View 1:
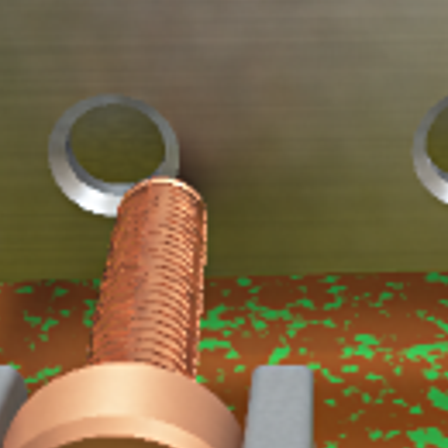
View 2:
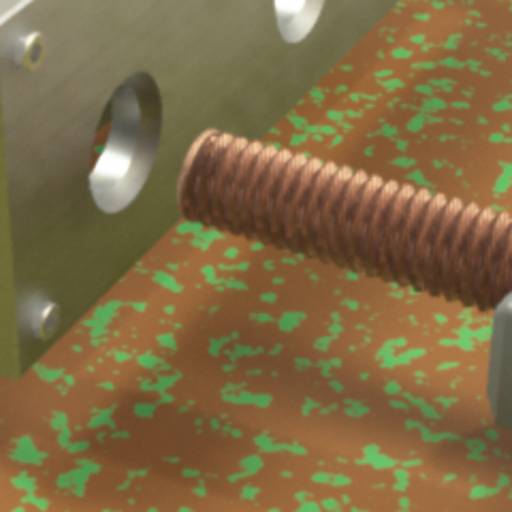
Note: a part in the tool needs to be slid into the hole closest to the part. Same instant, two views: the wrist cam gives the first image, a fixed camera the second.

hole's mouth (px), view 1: [114, 156]
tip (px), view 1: [162, 216]
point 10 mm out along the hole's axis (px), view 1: [104, 185]
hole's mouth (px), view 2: [126, 142]
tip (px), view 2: [197, 174]
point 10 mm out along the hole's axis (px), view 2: [201, 162]
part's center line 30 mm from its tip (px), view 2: [432, 243]
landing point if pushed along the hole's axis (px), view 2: [154, 162]
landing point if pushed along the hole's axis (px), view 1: [166, 198]

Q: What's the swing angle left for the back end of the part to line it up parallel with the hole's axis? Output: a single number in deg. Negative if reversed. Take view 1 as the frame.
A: +1

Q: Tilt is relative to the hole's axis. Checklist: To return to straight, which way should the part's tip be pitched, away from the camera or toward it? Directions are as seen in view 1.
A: The tip should be pitched 2° away from the camera.

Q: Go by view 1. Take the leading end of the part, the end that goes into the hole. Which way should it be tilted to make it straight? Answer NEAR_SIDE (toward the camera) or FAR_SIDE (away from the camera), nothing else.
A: FAR_SIDE

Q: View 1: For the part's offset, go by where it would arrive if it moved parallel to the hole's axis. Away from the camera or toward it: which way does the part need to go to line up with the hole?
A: toward

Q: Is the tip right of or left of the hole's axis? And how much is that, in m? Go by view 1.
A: right, 0.0080 m

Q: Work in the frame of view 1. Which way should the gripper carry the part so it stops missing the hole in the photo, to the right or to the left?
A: It should carry it to the left.
